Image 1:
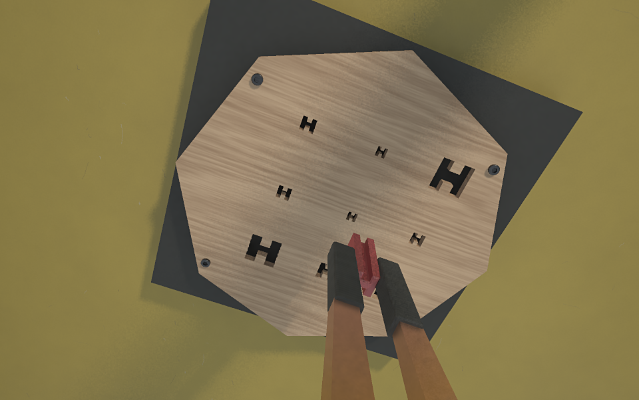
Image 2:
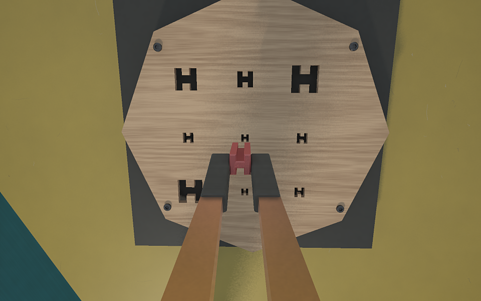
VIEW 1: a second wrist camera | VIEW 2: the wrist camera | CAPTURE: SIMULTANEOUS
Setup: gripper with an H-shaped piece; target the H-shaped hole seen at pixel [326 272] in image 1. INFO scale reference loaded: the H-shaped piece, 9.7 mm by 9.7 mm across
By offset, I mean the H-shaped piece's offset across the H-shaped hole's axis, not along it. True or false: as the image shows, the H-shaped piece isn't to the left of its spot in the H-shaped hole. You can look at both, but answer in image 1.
True

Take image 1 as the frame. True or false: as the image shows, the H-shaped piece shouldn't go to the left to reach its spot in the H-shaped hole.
False

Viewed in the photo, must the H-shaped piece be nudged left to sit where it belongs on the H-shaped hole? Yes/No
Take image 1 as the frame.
Yes

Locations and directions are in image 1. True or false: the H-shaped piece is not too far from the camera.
True

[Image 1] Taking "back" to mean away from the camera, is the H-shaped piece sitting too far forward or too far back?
too far forward
